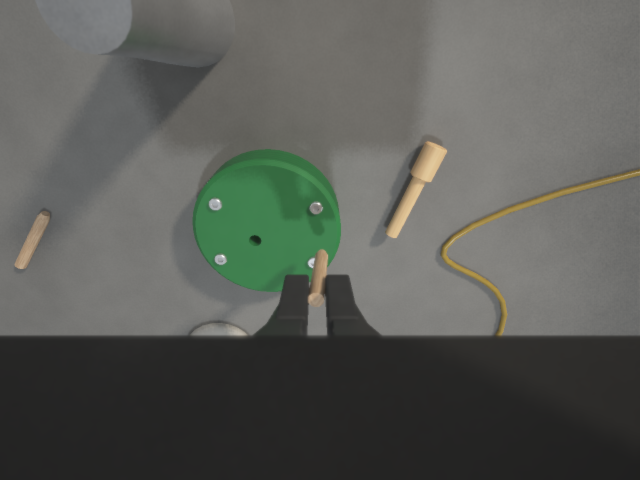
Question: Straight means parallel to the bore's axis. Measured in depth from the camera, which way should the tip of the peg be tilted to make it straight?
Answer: Toward the camera
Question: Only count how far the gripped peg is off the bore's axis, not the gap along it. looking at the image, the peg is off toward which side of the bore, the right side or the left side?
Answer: the right side
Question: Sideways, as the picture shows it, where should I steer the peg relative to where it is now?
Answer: Further left
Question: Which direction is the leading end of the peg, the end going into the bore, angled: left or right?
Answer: right
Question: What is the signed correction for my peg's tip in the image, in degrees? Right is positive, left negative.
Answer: -4.6°
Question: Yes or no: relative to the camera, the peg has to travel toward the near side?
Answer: No
